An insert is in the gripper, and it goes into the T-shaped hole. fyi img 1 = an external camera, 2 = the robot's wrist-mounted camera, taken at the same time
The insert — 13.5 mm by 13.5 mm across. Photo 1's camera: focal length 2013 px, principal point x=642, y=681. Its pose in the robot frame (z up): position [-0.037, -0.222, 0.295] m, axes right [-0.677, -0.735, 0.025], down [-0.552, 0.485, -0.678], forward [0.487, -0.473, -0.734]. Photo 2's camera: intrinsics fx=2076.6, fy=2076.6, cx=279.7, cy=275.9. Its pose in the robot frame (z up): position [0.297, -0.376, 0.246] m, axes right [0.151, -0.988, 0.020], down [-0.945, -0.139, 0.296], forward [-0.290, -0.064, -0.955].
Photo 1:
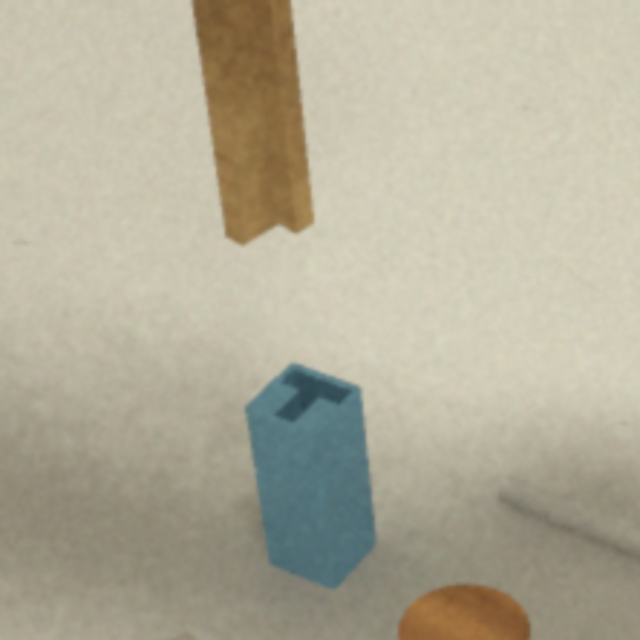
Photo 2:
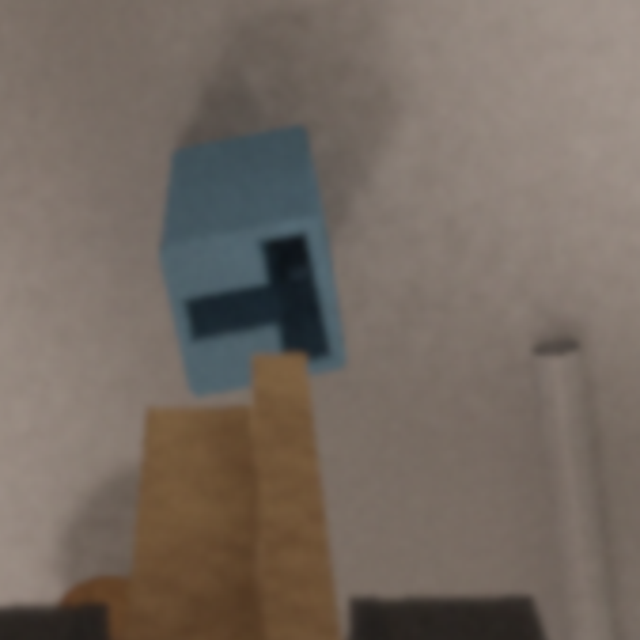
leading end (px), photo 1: x=261, y=225
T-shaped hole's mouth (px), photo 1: x=303, y=398
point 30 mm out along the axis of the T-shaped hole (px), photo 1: x=287, y=271
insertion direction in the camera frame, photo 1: [-0.02, 0.68, 0.73]
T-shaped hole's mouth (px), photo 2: x=253, y=308
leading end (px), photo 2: x=226, y=430
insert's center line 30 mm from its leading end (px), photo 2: x=228, y=584
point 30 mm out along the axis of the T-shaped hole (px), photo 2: x=256, y=412
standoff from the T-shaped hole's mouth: 40 mm
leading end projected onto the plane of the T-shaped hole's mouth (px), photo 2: x=228, y=286
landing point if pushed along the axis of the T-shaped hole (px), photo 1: x=285, y=399

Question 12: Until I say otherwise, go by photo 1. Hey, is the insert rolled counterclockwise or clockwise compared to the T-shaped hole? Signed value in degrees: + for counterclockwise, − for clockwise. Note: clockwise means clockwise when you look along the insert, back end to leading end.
-10.9

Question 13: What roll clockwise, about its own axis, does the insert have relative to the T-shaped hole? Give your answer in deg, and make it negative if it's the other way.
+10.9
